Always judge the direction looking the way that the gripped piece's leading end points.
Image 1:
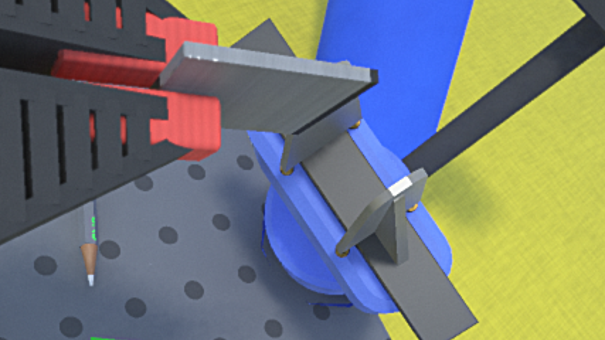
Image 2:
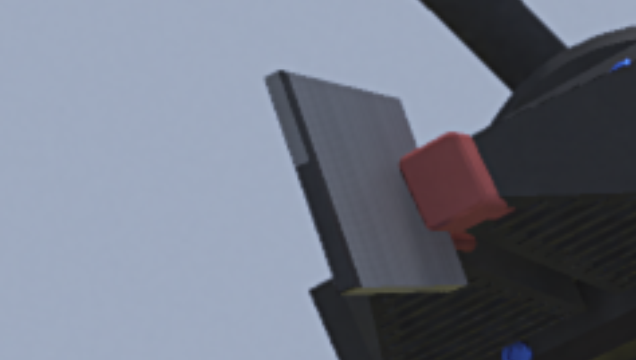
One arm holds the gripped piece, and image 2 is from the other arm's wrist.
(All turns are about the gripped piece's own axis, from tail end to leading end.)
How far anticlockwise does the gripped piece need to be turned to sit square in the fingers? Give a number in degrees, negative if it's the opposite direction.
-5
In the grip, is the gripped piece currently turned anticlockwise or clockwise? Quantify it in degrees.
5 degrees anticlockwise
